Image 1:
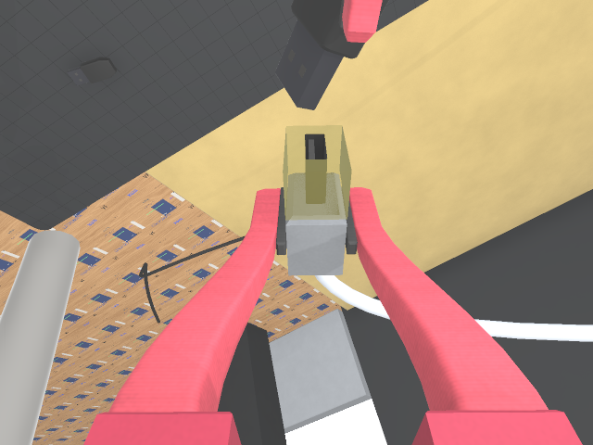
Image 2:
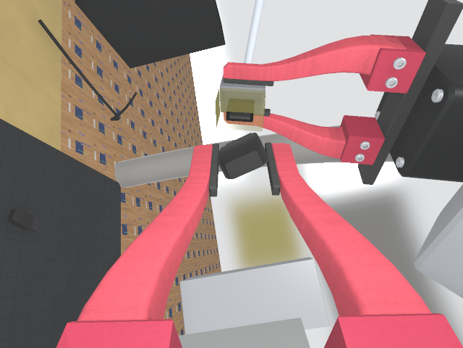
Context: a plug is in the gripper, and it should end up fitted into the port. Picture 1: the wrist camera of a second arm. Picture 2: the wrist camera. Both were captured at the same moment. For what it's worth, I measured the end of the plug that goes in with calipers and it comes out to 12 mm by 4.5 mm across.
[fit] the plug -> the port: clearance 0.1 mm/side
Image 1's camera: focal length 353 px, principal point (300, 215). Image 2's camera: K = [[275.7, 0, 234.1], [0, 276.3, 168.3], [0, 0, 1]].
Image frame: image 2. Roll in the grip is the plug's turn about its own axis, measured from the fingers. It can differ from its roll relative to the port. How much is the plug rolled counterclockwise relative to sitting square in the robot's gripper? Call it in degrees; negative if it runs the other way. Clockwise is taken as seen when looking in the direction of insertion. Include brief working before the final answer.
Across its tip, its midline runs from (228, 148) to (253, 137)
Square in the fingers, that would run from (226, 143) to (254, 142)
So it's rolled about 24° counterclockwise
=> 24
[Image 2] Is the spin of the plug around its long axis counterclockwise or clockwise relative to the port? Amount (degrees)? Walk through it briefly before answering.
Across its tip, its midline runs from (228, 148) to (253, 137)
Matched to the port, that would run from (226, 142) to (254, 143)
So it's rolled about 27° counterclockwise
=> counterclockwise, 27 degrees
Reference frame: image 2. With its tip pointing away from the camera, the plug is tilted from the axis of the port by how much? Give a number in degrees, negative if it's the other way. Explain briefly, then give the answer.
If it were straight, the plug would be seen about 38° from end-on
It's seen about 11° from end-on
Its back end leans 38 - 11 = 27° towards the camera, so its tip points away from the camera
=> 27
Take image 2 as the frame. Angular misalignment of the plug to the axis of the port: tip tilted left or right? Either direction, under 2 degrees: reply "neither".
left
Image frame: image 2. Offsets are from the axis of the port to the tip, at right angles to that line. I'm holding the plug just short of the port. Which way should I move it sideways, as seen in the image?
Left.
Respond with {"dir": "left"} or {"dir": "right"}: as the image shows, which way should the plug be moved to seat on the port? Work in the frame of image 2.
{"dir": "left"}
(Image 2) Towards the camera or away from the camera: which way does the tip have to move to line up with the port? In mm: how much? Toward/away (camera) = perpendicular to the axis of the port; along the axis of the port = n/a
towards, 4.4 mm
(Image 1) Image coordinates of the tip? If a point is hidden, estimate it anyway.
(293, 91)
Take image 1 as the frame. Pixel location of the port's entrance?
(315, 145)
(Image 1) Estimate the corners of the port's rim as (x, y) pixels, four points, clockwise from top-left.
(304, 134), (324, 133), (327, 159), (305, 159)
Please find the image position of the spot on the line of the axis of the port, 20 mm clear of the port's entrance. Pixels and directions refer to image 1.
(316, 52)
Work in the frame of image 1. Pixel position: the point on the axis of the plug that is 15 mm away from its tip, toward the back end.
(329, 17)
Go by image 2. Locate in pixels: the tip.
(240, 143)
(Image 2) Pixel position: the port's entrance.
(239, 116)
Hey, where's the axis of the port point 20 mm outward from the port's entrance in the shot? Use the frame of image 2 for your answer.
(235, 144)
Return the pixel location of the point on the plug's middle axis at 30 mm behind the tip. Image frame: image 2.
(243, 161)
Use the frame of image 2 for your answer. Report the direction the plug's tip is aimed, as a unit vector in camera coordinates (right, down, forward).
[-0.01, -0.28, 0.96]
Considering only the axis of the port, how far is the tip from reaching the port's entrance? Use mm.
13.1 mm
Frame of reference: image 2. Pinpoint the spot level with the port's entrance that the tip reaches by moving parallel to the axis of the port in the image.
(242, 125)
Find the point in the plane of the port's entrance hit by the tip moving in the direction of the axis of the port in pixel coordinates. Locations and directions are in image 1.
(295, 149)
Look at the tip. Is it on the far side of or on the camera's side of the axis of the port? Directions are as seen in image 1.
camera's side
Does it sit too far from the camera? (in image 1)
No.
